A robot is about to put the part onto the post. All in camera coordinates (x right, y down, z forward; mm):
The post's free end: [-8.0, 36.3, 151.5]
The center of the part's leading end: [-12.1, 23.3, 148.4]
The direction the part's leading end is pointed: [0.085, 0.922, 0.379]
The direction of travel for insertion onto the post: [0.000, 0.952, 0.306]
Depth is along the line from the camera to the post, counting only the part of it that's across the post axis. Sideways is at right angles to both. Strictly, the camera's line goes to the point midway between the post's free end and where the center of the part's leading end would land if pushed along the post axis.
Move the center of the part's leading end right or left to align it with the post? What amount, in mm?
right, 4 mm
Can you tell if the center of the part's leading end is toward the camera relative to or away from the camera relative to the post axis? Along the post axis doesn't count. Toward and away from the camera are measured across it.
away
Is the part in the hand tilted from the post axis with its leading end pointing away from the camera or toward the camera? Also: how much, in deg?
away, 4°
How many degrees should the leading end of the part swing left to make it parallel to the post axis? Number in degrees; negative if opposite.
5
